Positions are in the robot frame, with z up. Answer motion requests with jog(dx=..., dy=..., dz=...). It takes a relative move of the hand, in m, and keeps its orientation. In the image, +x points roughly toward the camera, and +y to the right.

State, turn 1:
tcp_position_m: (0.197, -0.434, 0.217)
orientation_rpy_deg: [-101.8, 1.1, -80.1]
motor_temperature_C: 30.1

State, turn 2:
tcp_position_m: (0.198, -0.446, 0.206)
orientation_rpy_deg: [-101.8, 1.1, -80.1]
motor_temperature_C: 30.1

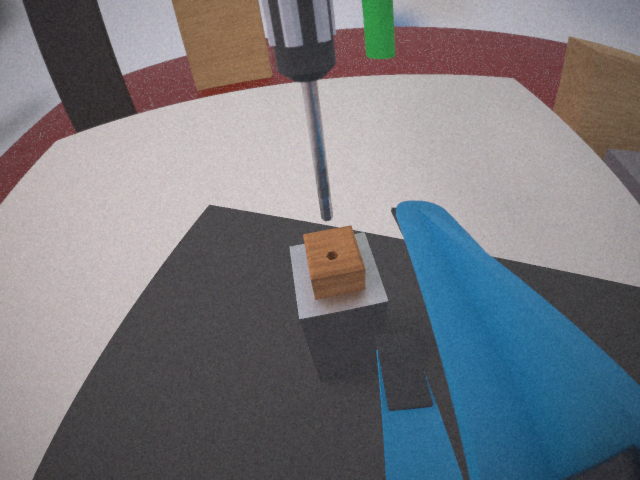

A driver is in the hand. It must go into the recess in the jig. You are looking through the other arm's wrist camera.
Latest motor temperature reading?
30.1 C
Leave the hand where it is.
jog(dx=0.000, dy=0.000, dz=0.000)
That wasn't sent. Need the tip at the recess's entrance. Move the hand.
jog(dx=0.000, dy=0.000, dz=-0.019)
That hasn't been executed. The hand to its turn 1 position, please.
jog(dx=-0.001, dy=0.012, dz=0.011)
